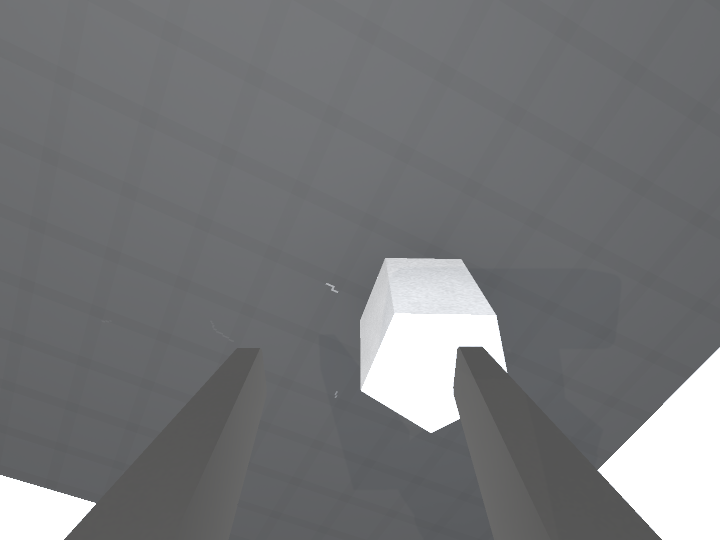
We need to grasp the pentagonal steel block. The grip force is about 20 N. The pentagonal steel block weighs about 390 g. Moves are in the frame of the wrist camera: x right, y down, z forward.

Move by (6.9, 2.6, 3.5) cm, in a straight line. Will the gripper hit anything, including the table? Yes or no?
Yes

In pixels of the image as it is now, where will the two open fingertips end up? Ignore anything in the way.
(489, 418) and (632, 417)

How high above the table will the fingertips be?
2.6 cm

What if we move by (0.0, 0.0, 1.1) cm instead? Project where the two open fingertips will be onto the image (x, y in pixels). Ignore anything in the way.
(273, 360) and (445, 358)

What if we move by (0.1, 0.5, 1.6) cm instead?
(280, 372) and (446, 371)
